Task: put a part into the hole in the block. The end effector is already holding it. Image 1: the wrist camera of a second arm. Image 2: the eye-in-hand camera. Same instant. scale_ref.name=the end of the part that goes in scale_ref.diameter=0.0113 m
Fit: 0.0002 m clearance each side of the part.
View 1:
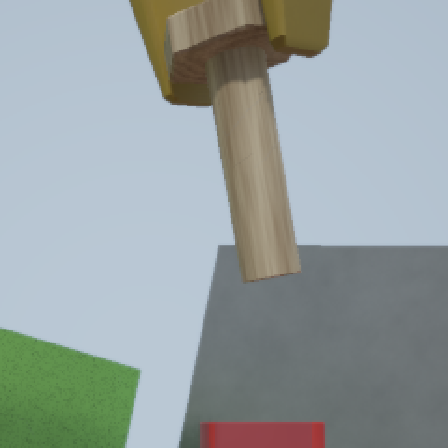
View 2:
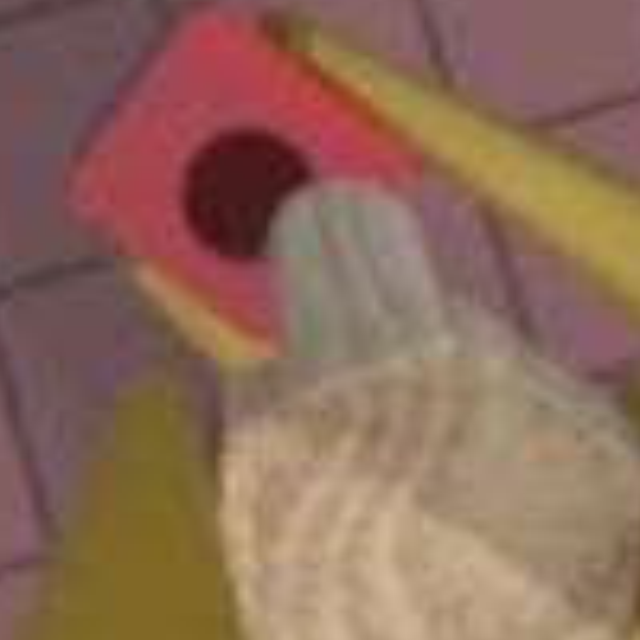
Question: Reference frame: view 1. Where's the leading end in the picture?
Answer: (271, 277)
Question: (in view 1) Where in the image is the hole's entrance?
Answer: (255, 421)
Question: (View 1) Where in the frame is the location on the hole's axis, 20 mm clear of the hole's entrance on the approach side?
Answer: (253, 320)
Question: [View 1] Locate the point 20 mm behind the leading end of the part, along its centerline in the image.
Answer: (253, 172)
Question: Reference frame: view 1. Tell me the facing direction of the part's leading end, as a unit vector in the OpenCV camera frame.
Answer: [0.18, 0.98, 0.07]
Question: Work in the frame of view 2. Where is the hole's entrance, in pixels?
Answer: (247, 194)
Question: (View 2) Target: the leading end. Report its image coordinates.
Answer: (342, 249)
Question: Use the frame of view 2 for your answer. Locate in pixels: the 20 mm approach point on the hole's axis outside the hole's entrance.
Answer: (259, 223)
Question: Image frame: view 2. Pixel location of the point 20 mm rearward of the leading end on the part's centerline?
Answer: (370, 357)
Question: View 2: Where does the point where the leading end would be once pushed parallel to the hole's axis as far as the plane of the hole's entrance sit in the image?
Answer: (314, 206)
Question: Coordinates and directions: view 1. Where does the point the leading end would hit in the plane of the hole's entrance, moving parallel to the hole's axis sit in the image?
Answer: (273, 421)
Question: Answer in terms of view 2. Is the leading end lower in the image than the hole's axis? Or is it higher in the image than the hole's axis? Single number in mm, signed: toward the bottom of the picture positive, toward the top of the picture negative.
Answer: 1.0
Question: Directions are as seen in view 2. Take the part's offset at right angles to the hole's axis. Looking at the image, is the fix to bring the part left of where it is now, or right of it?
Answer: The fix is to bring it left.
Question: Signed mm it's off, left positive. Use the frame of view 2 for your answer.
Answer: -5.8 mm
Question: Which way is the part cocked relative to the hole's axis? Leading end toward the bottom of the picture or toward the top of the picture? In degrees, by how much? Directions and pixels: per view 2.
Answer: 13° up
